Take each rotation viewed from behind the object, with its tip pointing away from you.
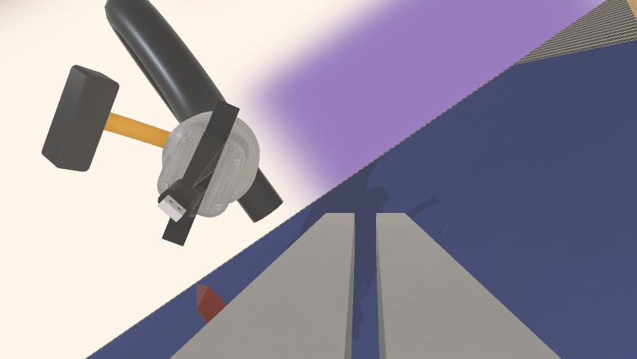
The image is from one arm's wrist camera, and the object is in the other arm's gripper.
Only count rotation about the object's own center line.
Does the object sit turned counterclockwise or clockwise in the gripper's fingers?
counterclockwise
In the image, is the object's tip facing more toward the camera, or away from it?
toward
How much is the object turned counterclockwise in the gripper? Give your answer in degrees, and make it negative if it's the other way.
21
